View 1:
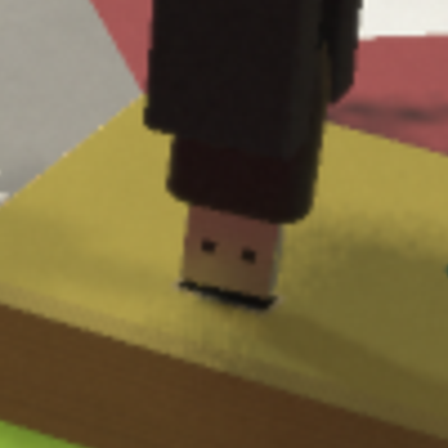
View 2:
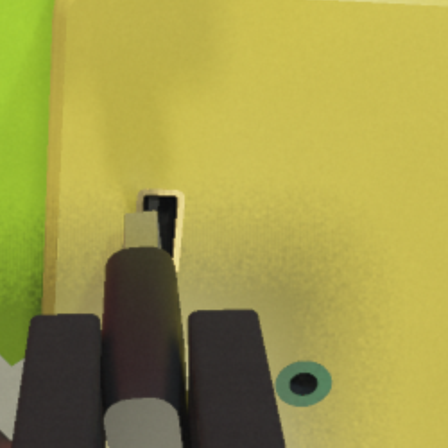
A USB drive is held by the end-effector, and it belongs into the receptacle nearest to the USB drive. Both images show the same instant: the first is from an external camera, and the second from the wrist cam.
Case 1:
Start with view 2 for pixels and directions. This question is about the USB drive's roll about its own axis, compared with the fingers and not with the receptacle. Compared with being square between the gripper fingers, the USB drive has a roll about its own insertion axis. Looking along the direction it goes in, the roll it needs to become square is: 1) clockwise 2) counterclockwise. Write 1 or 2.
1
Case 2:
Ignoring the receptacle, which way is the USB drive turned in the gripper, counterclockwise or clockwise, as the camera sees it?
It's turned counterclockwise in the gripper.
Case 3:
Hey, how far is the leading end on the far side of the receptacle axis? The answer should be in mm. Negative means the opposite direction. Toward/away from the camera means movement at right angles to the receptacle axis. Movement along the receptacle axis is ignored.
+0.5
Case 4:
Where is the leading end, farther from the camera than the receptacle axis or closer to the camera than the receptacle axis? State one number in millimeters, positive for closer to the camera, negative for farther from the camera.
-0.5
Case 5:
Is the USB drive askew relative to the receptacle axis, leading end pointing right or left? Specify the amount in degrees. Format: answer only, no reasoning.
Right, 1°
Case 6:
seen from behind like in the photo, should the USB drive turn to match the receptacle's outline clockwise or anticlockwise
clockwise
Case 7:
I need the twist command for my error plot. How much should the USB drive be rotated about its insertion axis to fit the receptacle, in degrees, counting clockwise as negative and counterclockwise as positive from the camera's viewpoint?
-10°
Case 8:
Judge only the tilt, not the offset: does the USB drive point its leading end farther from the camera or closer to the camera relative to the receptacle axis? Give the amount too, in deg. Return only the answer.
Closer, 2°
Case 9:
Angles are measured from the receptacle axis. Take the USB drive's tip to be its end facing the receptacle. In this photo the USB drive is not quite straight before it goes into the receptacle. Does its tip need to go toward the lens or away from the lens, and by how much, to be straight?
Away from the lens, 2°
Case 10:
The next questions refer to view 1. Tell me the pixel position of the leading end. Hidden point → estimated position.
x=228, y=282
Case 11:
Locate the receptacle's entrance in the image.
x=227, y=292
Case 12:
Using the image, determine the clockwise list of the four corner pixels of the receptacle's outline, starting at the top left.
x=176, y=287, x=193, y=272, x=279, y=298, x=263, y=313
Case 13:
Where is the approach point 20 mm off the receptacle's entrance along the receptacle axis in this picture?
x=241, y=152
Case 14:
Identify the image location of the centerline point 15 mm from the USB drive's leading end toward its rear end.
x=241, y=178
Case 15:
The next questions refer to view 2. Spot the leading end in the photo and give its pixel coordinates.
x=145, y=247
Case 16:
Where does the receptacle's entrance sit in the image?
x=158, y=233
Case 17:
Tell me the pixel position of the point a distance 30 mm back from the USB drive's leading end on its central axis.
x=146, y=416
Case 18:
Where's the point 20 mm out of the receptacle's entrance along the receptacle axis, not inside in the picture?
x=164, y=326
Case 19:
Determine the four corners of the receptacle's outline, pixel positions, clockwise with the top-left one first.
x=143, y=193, x=178, y=195, x=172, y=271, x=137, y=269
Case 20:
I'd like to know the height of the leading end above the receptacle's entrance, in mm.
2.6 mm
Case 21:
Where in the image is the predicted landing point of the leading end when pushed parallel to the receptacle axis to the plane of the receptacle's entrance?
x=144, y=237
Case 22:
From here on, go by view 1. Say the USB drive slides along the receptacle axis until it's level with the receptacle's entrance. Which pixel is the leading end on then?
x=226, y=299
